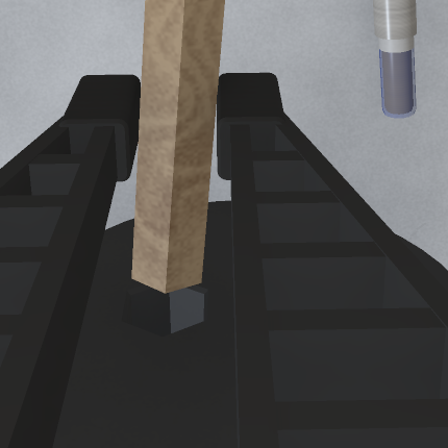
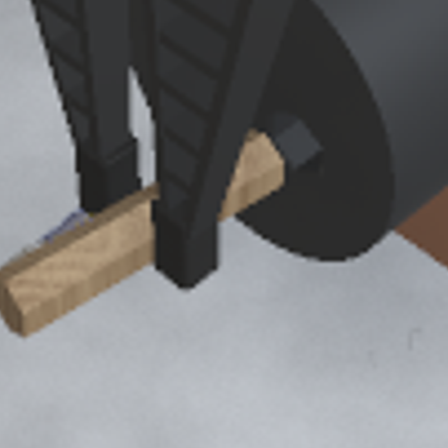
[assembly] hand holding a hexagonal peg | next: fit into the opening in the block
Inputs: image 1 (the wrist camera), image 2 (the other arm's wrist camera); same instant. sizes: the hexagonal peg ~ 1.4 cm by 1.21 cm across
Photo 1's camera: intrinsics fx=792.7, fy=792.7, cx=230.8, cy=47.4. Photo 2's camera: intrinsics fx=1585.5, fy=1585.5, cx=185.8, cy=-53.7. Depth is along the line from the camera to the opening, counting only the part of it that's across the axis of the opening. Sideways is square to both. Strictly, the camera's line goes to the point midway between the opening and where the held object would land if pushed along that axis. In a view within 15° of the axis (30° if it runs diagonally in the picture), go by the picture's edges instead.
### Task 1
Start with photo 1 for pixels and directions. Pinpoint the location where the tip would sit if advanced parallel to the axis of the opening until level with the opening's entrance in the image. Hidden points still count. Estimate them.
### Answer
(169, 309)
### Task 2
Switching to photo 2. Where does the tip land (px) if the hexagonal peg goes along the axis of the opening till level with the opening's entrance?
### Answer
(292, 137)
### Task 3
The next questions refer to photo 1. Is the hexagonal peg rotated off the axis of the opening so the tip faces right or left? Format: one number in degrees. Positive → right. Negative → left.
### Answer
-5
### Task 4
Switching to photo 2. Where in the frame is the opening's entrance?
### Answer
(294, 143)
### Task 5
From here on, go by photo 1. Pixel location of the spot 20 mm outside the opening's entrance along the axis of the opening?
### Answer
(161, 208)
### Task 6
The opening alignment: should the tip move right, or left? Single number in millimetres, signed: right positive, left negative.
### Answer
-0.6
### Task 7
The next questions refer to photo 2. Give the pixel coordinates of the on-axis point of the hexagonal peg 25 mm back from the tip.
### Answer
(171, 211)
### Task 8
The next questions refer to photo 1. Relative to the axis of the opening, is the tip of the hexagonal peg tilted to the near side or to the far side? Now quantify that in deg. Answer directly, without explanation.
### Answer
2° to the far side
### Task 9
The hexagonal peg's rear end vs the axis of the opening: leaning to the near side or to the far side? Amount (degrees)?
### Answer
2° to the near side
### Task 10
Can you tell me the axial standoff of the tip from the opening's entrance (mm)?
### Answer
8.7
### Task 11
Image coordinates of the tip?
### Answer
(167, 268)
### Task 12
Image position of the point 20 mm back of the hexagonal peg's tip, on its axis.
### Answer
(174, 168)
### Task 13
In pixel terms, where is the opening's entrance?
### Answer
(166, 304)
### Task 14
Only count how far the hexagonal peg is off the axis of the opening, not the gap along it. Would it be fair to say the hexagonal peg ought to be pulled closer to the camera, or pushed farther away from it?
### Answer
pushed
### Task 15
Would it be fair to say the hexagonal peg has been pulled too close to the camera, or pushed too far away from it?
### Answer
pulled
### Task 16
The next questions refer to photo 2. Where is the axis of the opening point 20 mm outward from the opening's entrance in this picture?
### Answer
(229, 191)
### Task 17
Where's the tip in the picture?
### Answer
(264, 157)
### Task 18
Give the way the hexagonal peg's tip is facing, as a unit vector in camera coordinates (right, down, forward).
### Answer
[0.78, -0.38, 0.49]
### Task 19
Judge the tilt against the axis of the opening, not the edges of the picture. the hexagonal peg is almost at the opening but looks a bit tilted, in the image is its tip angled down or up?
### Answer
its tip is angled down.
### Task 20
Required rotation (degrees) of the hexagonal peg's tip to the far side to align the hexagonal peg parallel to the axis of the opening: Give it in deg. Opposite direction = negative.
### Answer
2
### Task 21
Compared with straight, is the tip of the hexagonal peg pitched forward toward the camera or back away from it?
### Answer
The tip is pitched forward toward the camera.
